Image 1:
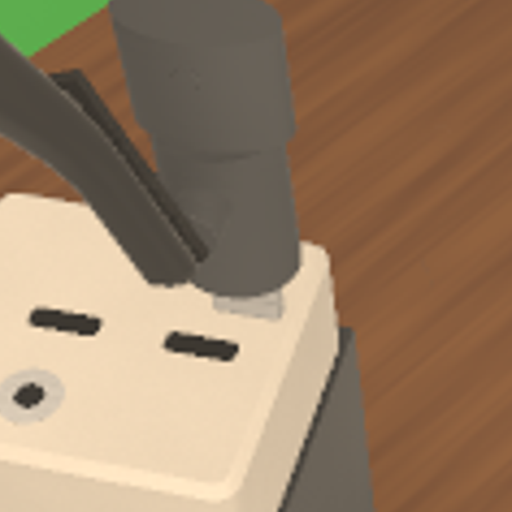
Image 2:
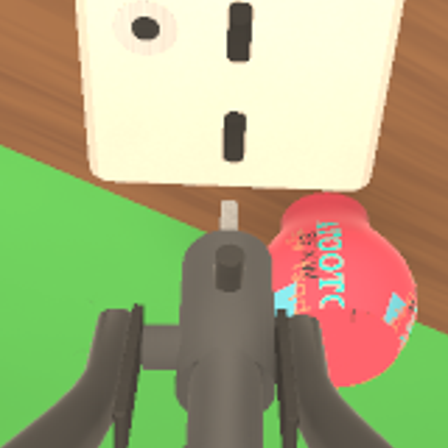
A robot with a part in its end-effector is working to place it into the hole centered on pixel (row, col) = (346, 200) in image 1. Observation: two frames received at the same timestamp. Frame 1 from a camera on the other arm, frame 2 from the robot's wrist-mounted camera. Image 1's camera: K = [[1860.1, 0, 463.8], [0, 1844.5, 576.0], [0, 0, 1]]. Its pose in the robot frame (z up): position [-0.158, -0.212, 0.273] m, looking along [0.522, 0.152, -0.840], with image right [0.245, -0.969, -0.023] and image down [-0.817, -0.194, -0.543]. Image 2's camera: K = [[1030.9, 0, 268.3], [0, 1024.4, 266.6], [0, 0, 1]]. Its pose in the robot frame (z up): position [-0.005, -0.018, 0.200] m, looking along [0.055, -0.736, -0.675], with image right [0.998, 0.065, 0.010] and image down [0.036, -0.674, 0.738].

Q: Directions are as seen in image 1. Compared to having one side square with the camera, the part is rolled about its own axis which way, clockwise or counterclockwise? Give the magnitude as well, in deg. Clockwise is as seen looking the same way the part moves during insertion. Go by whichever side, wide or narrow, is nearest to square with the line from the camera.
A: Clockwise, 26 degrees

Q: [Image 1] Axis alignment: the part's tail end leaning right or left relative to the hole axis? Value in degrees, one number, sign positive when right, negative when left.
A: 0

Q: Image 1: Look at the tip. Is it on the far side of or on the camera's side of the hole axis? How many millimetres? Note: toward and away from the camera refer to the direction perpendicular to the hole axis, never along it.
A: Camera's side, 4 mm

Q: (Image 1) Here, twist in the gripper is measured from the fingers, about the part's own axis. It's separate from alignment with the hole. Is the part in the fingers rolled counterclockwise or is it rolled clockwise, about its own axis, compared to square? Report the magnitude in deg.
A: 0 degrees
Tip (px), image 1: (249, 309)
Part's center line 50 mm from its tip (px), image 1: (195, 19)
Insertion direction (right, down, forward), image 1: [0.02, 0.54, 0.84]
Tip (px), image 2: (228, 221)
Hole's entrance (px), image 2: (234, 137)
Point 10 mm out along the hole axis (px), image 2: (233, 178)
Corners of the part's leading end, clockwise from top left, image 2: (221, 200), (237, 200), (235, 241), (219, 240)
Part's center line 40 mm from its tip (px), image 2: (224, 423)
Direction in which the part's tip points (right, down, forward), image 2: [-0.01, -0.73, 0.68]
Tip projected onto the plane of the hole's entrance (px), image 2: (229, 176)
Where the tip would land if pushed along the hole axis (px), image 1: (258, 359)
